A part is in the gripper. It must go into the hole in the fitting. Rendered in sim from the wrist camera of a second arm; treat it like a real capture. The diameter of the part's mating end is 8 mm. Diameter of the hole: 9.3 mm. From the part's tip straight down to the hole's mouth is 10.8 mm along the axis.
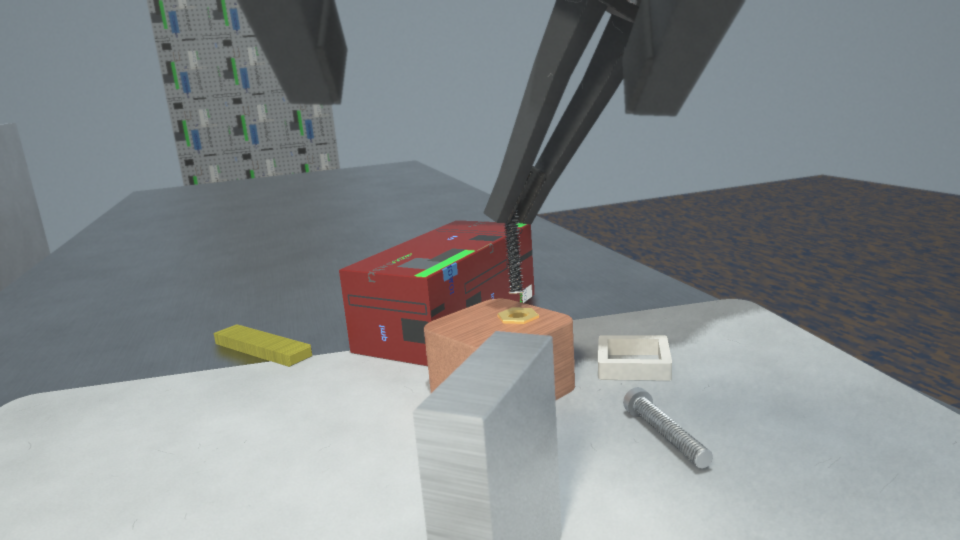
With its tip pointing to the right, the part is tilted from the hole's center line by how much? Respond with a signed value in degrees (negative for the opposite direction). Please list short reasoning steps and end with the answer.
Tip at (516,293)
30 mm back along its center line: (511,232)
If it were straight, that would be at (512,233)
The difference has a component of 0.9 px to the left
At about 2.07 px/mm, that's 0.9 / 2.07 = 0.4 mm
Its top leans asin(0.4 / 30) = 1° that way, so its tip points to the right
=> 1
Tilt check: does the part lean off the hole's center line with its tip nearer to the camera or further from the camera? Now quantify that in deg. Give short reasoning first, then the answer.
If it were straight, the part would be seen about 72° from end-on
It's seen about 89° from end-on
Its top leans 89 - 72 = 17° further from the camera, so its tip points nearer to the camera
=> nearer, 17 degrees
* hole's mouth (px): (517,313)
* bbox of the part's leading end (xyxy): [508, 292, 524, 293]
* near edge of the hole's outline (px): (518,317)
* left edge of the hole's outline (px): (508,314)
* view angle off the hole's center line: 70 degrees
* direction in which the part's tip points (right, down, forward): [0.08, 1.00, -0.02]
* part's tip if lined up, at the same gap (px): (516,293)
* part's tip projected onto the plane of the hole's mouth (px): (517,313)
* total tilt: 17 degrees
